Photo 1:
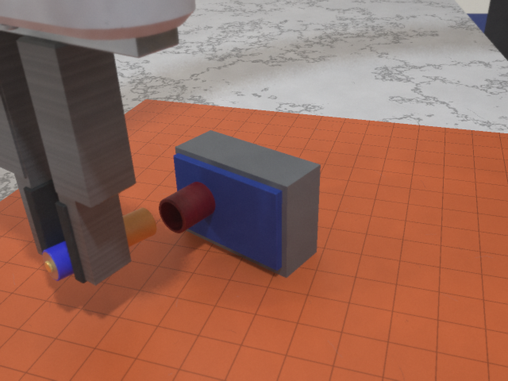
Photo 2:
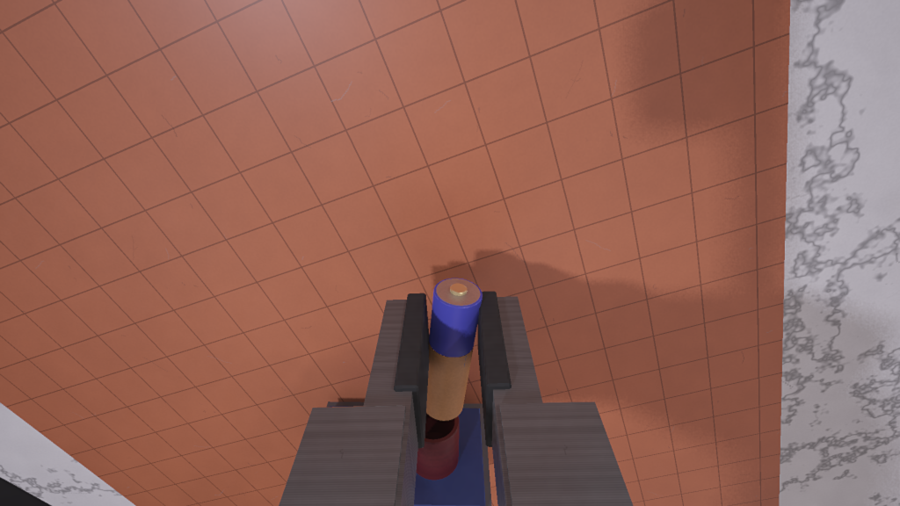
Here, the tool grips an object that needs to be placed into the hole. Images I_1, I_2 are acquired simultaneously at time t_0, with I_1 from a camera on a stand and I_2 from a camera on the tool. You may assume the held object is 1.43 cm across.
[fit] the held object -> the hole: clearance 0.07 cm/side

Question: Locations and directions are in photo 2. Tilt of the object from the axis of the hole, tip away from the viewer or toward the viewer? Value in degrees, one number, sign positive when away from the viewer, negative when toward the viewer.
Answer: 2
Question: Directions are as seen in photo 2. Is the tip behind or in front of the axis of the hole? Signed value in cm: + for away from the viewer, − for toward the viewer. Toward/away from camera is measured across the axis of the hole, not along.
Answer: -0.22
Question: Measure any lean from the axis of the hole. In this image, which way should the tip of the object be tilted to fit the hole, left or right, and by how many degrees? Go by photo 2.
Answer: Right, 5 degrees
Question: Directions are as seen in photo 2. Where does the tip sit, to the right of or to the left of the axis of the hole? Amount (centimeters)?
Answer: 0.33 cm right
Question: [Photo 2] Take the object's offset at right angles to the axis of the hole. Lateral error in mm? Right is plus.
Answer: 3.3 mm
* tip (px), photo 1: (148, 221)
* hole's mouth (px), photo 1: (171, 216)
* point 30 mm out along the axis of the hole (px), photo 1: (123, 244)
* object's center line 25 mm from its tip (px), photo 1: (102, 242)
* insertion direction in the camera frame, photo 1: [0.63, -0.40, 0.67]
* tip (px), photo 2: (442, 403)
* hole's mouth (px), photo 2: (433, 421)
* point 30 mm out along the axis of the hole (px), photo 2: (432, 361)
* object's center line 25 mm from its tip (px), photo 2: (449, 353)
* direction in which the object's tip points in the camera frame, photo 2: [-0.09, 0.84, 0.54]
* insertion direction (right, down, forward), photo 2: [0.00, 0.86, 0.51]
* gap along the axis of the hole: 1.18 cm
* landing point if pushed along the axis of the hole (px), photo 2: (442, 425)
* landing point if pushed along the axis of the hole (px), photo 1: (166, 210)
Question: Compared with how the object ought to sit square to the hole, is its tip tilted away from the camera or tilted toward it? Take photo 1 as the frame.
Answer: Toward it
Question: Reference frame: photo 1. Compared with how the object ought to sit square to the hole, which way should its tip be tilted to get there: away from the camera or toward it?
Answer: Away from the camera
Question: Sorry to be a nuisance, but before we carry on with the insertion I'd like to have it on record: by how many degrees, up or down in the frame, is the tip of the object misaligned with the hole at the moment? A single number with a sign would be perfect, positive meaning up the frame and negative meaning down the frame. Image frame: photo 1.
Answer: -5°
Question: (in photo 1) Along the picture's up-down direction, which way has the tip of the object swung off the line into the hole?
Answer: Downward
